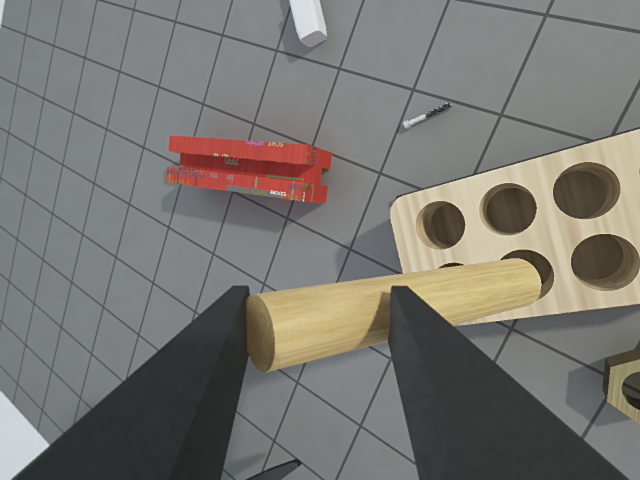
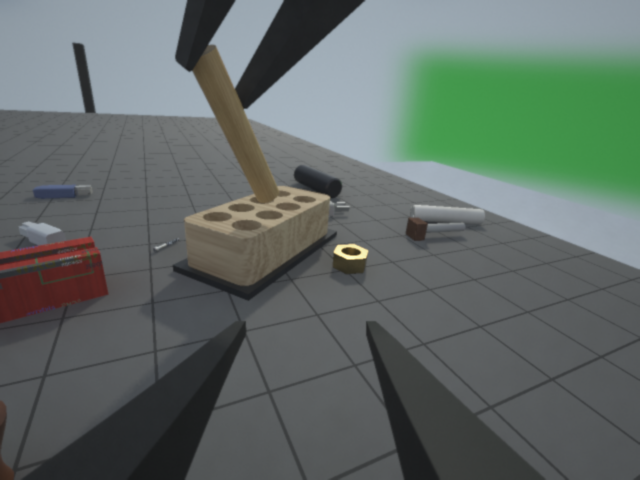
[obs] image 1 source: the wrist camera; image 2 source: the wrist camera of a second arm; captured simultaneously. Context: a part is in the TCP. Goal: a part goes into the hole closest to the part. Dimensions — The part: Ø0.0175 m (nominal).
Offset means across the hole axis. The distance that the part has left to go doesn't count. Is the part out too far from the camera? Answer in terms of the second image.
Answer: No
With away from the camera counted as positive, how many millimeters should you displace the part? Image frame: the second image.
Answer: 2 mm
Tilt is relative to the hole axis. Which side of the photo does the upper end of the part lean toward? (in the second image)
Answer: The left.
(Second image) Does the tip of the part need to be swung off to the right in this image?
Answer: No.
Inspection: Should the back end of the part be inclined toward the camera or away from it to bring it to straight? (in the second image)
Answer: The back end should be inclined 21.5° away from the camera.
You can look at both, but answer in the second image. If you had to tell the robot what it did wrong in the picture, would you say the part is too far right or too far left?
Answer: I'd say it's too far left.
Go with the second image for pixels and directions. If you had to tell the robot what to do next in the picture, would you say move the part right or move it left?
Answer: I'd say move it right.
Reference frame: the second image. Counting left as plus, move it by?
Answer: -1 mm
